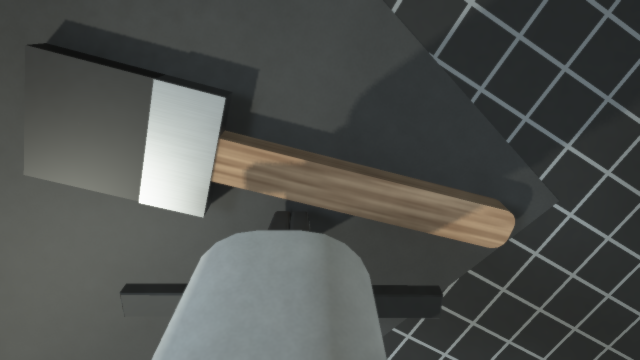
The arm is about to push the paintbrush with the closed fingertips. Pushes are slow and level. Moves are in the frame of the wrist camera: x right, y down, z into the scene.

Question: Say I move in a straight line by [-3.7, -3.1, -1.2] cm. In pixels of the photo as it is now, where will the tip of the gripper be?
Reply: [196, 156]

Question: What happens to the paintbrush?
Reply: It slides along with almost no turn.
